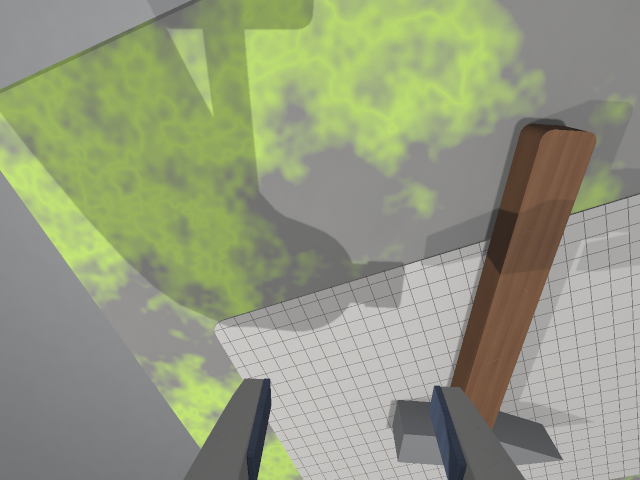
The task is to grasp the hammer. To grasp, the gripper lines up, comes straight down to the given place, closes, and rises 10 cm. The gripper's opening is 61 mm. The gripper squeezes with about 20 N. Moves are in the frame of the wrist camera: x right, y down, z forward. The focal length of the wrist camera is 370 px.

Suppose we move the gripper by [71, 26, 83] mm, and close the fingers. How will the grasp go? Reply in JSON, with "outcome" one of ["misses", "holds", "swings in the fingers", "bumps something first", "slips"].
{"outcome": "holds"}

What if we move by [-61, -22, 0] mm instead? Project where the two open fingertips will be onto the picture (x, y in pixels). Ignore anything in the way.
[112, 334] and [270, 340]

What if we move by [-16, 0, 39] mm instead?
[248, 358] and [373, 363]

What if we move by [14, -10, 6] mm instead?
[307, 361] and [461, 367]
